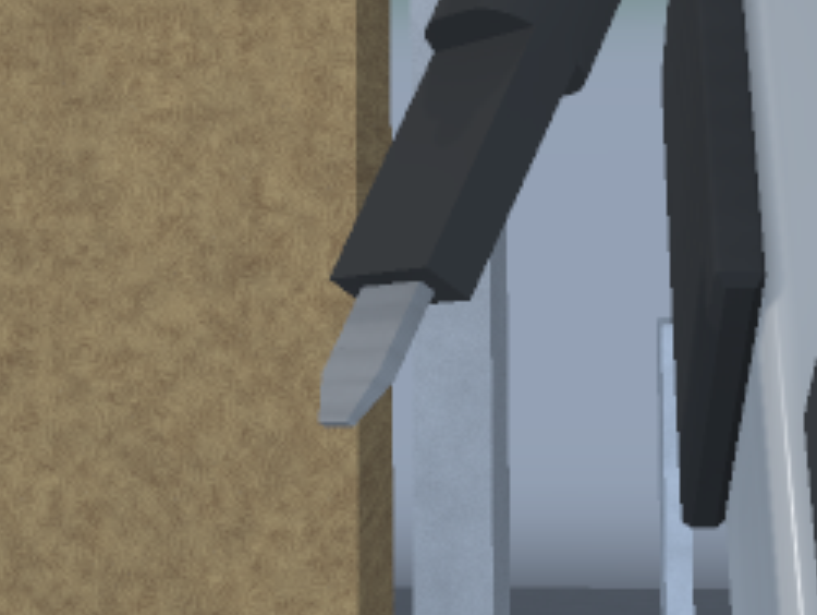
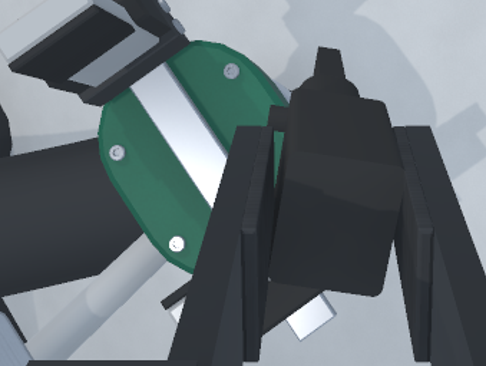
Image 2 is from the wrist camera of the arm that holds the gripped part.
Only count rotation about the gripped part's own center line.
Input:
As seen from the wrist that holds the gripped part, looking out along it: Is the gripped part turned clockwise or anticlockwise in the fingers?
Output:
Clockwise

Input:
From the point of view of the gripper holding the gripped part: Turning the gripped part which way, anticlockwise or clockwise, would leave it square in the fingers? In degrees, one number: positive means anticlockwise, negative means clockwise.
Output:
10

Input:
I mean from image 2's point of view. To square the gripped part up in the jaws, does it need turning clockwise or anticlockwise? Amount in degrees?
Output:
10° anticlockwise
